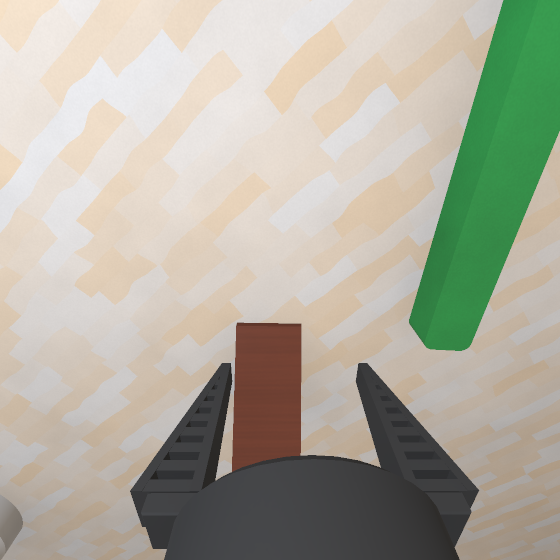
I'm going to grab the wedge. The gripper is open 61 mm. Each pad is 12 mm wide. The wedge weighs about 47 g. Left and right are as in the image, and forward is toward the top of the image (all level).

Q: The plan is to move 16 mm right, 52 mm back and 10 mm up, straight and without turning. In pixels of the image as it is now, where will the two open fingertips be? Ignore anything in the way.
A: (265, 460) and (379, 460)

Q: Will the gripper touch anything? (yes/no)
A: yes

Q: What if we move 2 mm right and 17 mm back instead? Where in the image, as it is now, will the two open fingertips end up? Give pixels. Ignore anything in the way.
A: (237, 398) and (356, 398)

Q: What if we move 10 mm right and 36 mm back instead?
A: (254, 424) and (367, 424)
